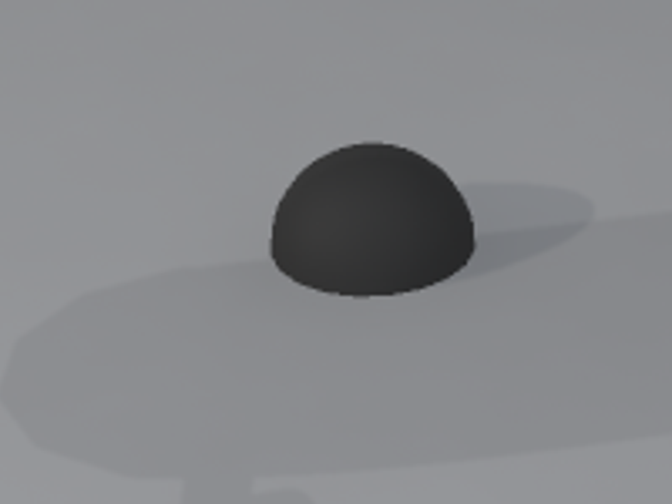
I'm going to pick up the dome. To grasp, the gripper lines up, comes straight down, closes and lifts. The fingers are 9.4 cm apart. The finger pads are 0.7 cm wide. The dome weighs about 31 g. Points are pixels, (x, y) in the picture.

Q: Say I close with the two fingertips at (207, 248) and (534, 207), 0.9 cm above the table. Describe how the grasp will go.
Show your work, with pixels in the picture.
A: Way in: clear.
The fingers overlap it by 2.1 cm from their tips.
Width at the pads: 5.4 cm
Once gripped, the pads press on it about 25° from head-on.
Weight: about 31 g
Center of mass: (371, 211), 0.5 cm horizontally from the middle of where it's gripped
The pads can hold that.
Answer: It's held firmly, and lifts cleanly.
